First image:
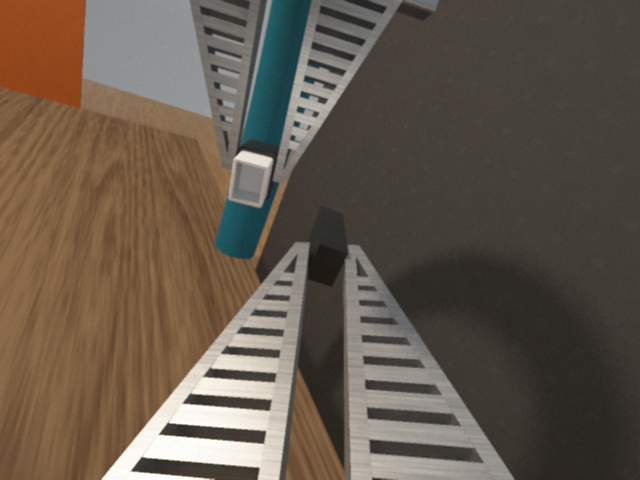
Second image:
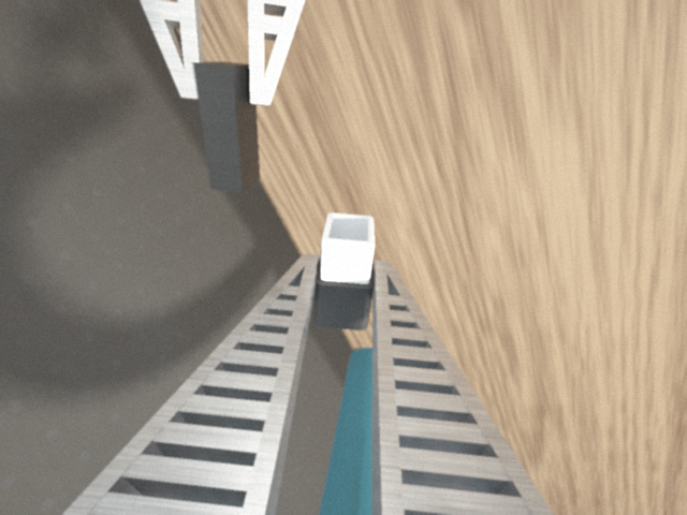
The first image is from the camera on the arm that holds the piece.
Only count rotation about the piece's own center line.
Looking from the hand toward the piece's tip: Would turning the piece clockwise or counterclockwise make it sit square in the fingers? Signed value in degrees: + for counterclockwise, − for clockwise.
18.6

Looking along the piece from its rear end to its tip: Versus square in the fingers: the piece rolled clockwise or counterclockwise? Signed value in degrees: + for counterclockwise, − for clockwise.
-18.6

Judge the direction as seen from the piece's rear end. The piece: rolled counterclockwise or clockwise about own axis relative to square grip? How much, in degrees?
Clockwise, 18.6 degrees

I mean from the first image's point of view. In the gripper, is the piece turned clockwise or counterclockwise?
Clockwise
